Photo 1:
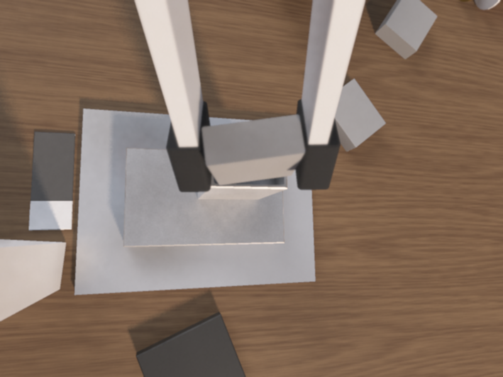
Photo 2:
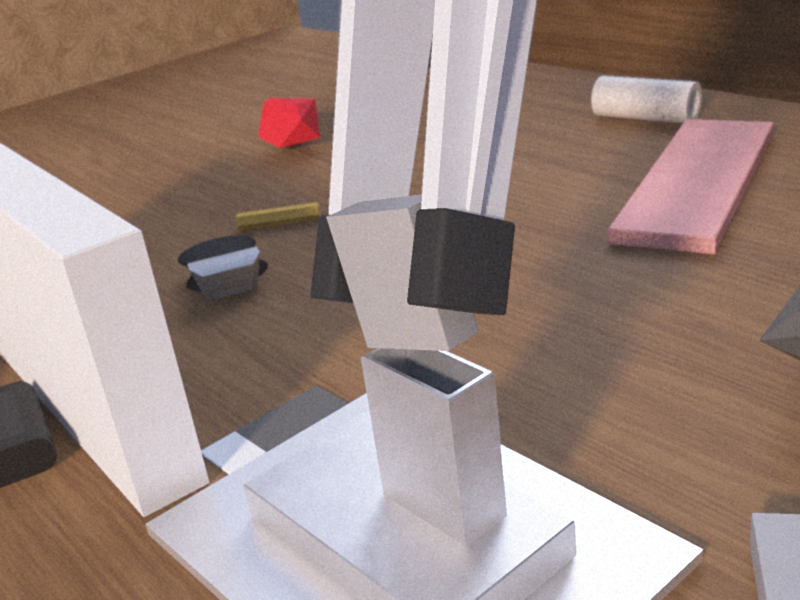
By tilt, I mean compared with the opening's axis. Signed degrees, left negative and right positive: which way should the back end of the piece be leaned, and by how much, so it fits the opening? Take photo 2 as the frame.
+9°
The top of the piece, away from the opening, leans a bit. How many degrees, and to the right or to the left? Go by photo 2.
9° to the left
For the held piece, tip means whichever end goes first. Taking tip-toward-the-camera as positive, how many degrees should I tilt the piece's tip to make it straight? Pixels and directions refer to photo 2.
-13 degrees
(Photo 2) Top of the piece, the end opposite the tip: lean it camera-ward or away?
Camera-ward
